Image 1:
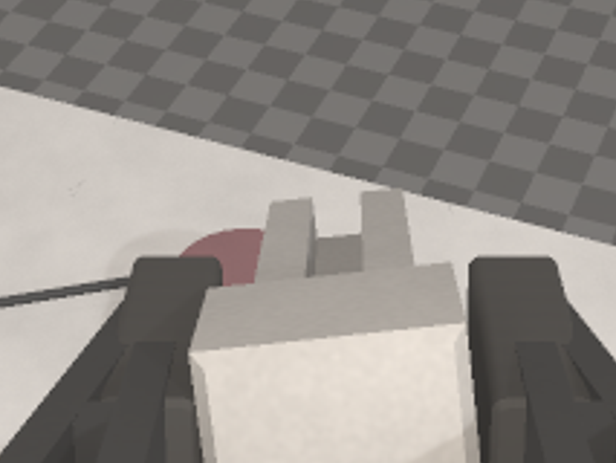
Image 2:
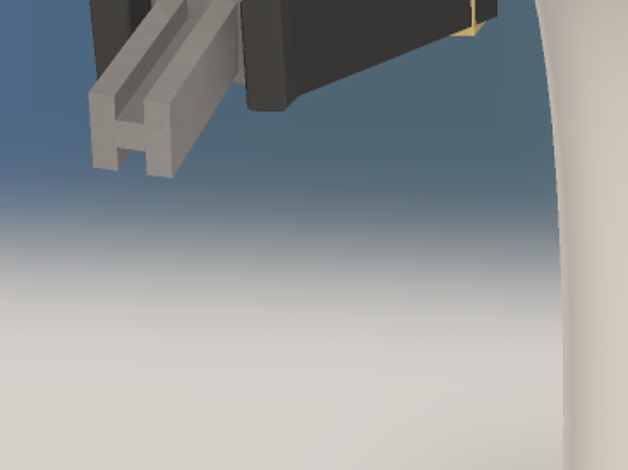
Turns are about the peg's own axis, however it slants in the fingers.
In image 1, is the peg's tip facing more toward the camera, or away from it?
away
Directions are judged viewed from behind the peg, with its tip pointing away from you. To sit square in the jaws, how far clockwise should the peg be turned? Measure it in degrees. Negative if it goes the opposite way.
6
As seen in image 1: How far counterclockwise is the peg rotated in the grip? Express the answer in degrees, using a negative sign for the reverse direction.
6
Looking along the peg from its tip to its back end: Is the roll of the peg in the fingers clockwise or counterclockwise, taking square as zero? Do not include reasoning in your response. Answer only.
clockwise
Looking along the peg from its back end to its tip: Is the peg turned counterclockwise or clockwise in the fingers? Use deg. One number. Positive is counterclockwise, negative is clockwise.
6
